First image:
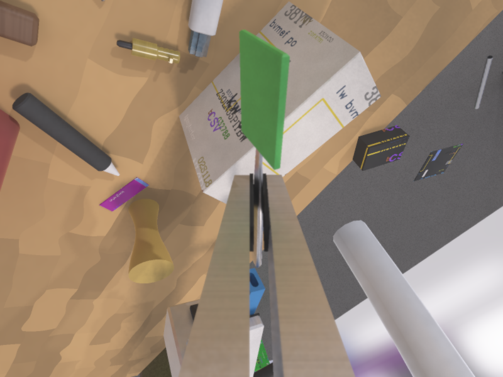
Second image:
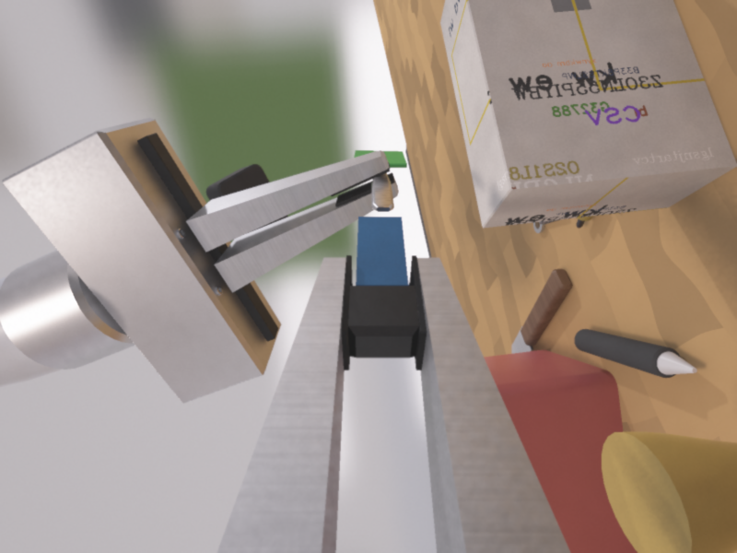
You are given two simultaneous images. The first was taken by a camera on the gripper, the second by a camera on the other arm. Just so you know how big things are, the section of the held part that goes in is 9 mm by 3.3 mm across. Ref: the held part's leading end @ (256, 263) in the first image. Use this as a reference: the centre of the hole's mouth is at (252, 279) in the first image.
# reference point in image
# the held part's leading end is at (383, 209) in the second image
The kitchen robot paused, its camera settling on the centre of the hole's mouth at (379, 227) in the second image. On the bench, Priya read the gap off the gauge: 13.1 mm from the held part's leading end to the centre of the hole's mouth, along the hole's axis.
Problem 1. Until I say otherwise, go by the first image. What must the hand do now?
Tilt the held part's rear end 11 deg to the right and 10 deg away from the viewer, pivoting on its leading end. Move the held part 2 mm to the right and 1 mm toward the viewer. Then slide it straight in.
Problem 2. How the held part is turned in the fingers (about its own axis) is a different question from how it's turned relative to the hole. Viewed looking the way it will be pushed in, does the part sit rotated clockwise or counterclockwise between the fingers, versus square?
counterclockwise
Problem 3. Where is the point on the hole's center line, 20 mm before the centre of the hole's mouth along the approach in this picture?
(261, 258)
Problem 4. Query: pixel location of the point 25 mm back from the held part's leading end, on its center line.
(256, 236)
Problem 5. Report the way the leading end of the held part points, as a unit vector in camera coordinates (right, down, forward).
[0.00, 0.75, 0.66]
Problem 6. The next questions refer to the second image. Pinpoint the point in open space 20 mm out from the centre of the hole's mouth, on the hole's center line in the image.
(378, 198)
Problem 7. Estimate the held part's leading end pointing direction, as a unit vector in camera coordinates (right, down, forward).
[-0.01, 0.45, -0.90]
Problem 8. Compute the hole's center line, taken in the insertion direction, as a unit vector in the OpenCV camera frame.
[0.00, 0.66, -0.75]
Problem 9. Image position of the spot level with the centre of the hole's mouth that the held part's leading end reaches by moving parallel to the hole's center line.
(384, 229)
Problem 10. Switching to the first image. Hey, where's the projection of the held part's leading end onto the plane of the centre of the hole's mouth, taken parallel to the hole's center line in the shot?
(250, 277)
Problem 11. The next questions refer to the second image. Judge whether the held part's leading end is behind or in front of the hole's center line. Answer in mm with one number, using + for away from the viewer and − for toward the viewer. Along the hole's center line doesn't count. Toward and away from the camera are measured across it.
1
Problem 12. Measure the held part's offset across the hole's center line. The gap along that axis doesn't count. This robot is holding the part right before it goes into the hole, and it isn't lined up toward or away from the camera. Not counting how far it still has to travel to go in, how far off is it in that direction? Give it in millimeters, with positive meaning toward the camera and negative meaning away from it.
-1 mm
